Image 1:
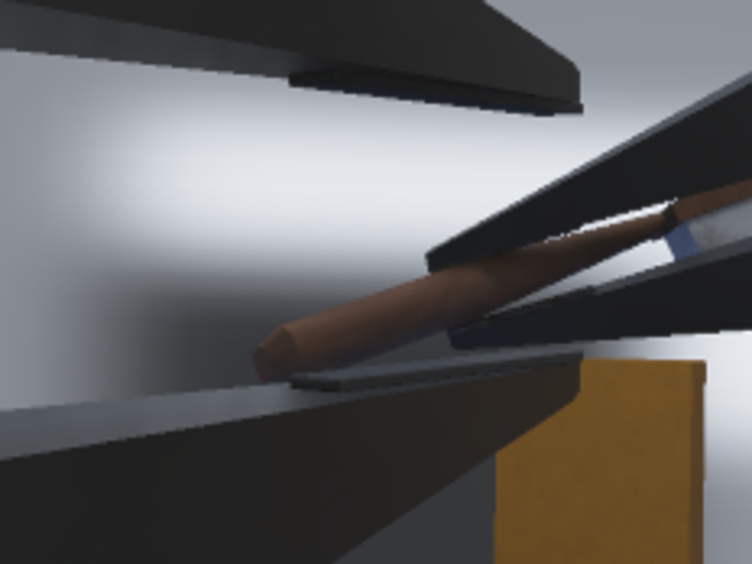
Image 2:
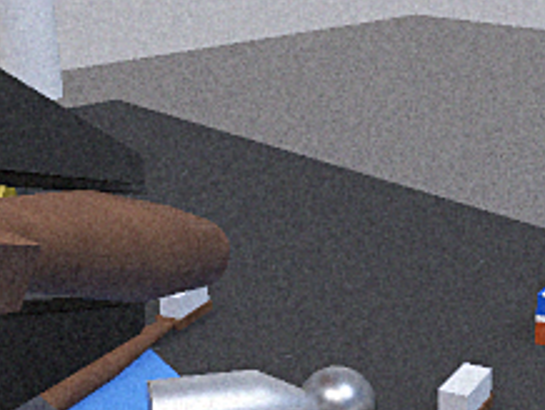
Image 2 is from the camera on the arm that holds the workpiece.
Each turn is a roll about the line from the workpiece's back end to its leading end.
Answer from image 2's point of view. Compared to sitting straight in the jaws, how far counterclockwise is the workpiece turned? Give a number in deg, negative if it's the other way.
-19
